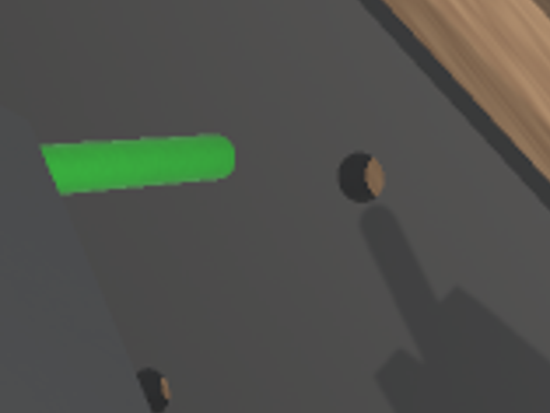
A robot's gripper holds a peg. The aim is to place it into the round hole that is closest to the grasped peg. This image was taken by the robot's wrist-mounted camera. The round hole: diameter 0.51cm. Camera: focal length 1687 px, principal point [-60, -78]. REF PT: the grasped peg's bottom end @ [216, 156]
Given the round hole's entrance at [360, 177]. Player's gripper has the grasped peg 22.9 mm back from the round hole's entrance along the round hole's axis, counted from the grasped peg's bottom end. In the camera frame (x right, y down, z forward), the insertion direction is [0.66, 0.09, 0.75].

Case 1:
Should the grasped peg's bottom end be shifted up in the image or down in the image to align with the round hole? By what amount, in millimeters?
2.6 mm down
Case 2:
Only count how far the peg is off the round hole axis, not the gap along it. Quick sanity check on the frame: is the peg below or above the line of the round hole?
Above
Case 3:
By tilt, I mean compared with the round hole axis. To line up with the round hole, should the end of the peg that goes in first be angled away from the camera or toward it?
away
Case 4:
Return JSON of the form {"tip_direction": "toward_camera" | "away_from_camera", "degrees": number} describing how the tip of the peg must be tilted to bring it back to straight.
{"tip_direction": "away_from_camera", "degrees": 2}
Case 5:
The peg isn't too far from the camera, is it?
Yes, it is.
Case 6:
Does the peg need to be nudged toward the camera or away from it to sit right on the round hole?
Toward it
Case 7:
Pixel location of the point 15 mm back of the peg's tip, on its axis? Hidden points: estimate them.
[119, 164]
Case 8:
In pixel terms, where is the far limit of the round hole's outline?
[337, 178]
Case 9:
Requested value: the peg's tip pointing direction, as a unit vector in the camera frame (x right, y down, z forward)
[0.68, 0.06, 0.73]
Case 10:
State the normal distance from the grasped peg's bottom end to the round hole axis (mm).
3.7
